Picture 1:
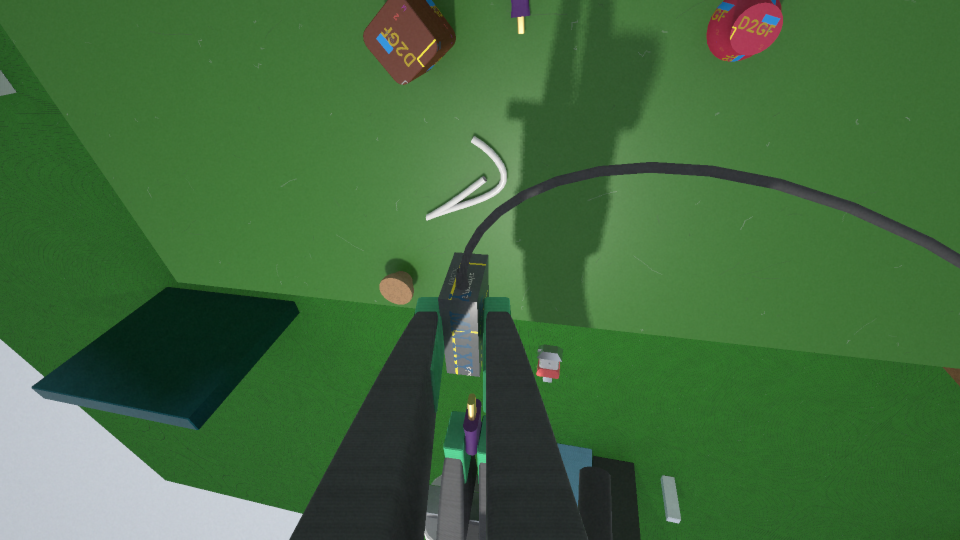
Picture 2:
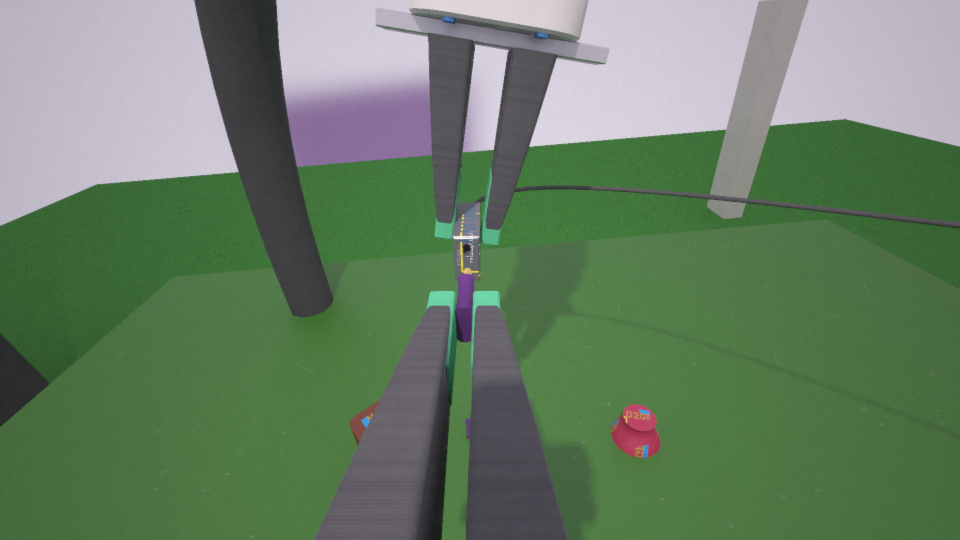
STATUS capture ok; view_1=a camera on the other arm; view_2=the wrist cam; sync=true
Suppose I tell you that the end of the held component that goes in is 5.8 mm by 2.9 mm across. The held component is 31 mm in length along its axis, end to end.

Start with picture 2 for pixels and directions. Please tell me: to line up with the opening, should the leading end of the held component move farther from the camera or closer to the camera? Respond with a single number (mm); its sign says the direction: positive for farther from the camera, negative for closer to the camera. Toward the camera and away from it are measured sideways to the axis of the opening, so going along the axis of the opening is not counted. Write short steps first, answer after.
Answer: Picture 2: tip at [467, 273], opening at [466, 250]
Picture 1: tip at [471, 399], opening at [467, 360]
Let g be the gap along the axis, d the offset away from picture 2's camera, and s the offset to the right in picture 2
s ≈ 1.0 mm
In picture 2 it looks 9.2 mm out along the axis: 0.51 g + 0.86 d = 9.2
In picture 1 it looks 15.4 mm out along the axis: 0.62 g - 0.78 d + 0.12 s = 15.4
Solving: g = 21.8 mm, d = -2.2 mm
Answer: 2.2

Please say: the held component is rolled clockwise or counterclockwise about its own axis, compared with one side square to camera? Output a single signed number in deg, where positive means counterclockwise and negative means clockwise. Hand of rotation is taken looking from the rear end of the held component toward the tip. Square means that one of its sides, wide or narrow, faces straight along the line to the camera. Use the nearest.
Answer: 5

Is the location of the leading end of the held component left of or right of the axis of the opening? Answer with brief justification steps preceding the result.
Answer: Tip at [467, 273], opening at [466, 250]
Gap along the axis ≈ 21.8 mm
Pushed straight in, it lands at [469, 246]
Its miss has a component of 2.1 px right
Scale that way ≈ 2.19 px/mm
Offset = 2.1 / 2.19 = 1.0 mm
Answer: right
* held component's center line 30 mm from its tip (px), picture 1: [473, 436]
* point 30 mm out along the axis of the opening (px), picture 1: [470, 405]
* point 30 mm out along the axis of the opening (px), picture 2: [464, 289]
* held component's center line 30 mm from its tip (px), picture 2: [464, 322]
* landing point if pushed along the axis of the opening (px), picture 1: [469, 365]

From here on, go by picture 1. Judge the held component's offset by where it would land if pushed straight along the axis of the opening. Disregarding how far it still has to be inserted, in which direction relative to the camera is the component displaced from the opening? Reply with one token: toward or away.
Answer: toward

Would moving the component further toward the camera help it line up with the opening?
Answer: No
